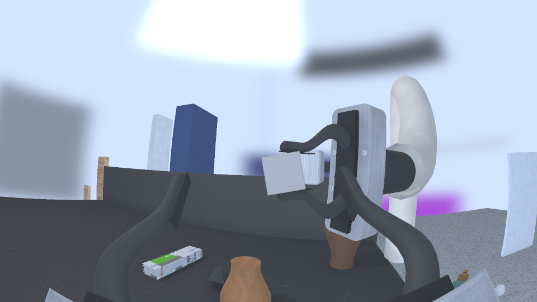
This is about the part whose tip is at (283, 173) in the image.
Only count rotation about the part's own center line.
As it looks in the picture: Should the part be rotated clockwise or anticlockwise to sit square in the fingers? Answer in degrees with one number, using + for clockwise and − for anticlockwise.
13.3
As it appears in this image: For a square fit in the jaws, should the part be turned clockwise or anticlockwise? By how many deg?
13.3° clockwise
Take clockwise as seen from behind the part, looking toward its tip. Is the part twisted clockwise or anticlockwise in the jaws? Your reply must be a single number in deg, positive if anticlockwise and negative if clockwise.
-13.3
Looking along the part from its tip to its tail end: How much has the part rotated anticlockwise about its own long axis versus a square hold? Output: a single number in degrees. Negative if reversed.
13.3
